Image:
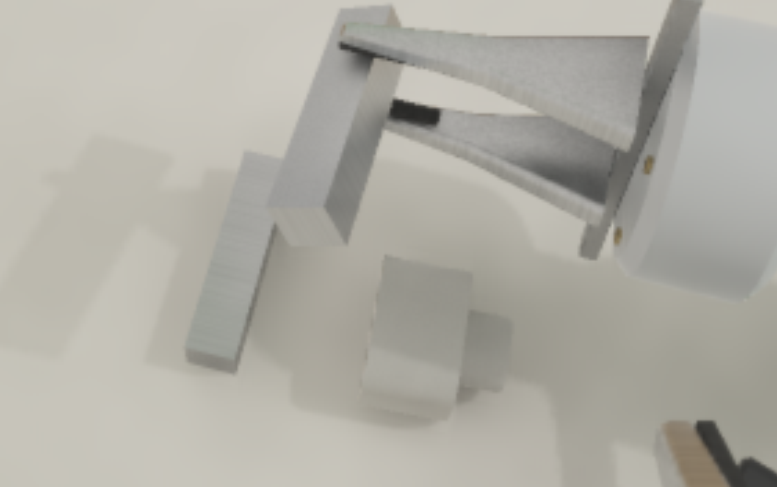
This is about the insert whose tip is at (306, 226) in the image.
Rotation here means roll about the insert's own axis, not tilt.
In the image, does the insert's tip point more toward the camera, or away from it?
toward

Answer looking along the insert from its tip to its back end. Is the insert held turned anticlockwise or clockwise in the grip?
anticlockwise

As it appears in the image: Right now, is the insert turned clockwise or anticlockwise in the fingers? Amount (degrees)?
anticlockwise, 23.7 degrees
